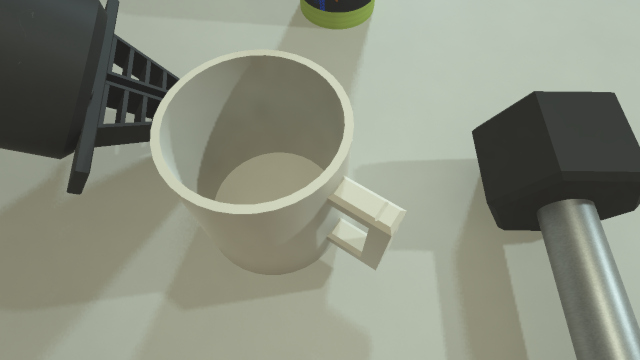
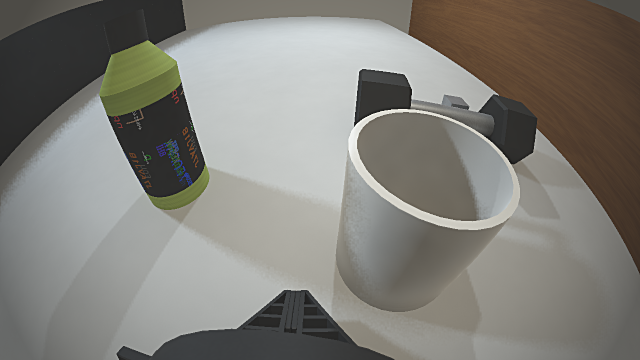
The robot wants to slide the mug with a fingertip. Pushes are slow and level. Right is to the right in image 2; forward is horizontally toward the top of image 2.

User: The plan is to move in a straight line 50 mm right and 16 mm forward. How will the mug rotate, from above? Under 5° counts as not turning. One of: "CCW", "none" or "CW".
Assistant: CCW

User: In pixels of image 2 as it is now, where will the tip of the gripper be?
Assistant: (387, 274)

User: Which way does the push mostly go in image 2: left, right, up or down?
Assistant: right
